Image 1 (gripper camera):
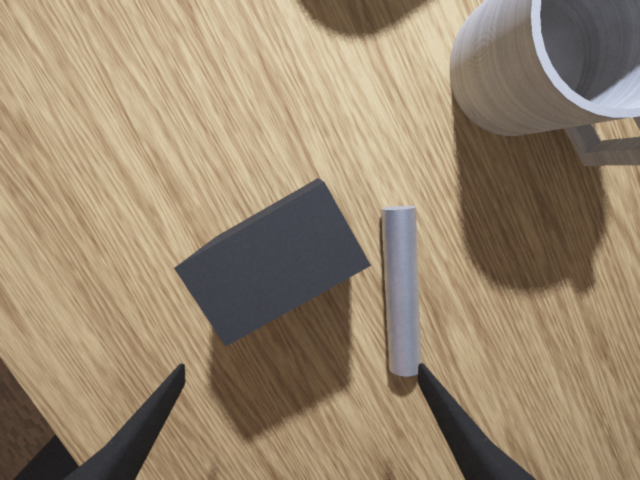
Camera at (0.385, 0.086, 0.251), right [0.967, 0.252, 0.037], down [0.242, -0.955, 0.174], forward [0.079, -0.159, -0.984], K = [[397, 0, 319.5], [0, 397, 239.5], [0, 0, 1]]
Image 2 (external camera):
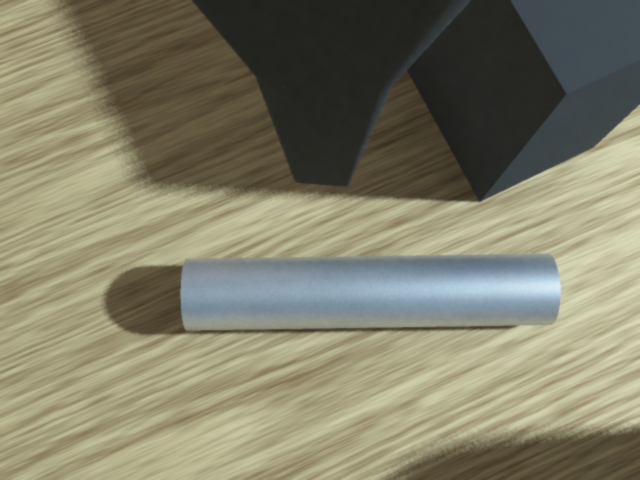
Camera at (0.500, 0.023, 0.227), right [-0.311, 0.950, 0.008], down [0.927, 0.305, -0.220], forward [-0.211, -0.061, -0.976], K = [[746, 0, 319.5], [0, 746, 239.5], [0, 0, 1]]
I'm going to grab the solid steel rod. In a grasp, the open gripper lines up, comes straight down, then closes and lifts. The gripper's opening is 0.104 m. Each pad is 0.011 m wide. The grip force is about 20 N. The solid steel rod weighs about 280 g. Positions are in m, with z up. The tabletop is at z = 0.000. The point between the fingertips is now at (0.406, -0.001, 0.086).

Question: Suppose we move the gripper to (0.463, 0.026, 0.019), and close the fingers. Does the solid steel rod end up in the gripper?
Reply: No
